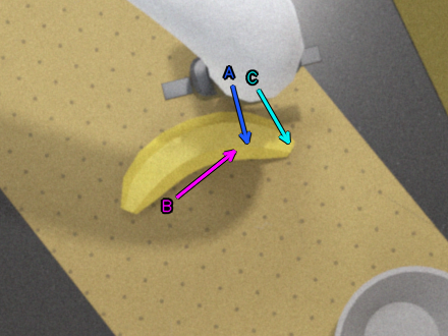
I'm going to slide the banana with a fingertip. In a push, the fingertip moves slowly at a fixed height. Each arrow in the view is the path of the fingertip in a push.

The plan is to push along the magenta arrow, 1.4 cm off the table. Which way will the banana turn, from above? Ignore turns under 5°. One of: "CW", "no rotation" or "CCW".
CCW
